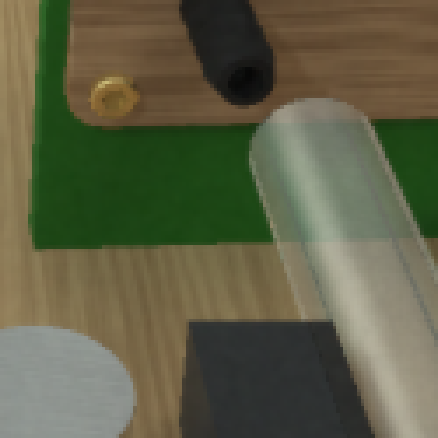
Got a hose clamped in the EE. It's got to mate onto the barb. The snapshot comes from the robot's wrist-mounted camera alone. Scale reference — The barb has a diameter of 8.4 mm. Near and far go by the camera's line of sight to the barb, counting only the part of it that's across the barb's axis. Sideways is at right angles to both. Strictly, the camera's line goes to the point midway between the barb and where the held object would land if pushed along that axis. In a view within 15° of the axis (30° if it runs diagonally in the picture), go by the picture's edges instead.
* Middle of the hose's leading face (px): (312, 149)
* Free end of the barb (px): (246, 82)
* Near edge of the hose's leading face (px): (290, 101)
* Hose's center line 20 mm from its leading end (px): (361, 274)
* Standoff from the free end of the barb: 12 mm
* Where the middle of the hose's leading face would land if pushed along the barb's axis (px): (281, 83)
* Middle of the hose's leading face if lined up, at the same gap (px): (275, 148)

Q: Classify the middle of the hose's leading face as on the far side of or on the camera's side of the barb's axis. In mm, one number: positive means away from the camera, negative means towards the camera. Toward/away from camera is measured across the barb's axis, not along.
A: 2

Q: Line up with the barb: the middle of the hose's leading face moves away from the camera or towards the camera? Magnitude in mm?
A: 2 mm towards

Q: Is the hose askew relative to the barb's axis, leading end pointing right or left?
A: Right

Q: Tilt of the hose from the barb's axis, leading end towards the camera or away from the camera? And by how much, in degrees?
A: 2 degrees away
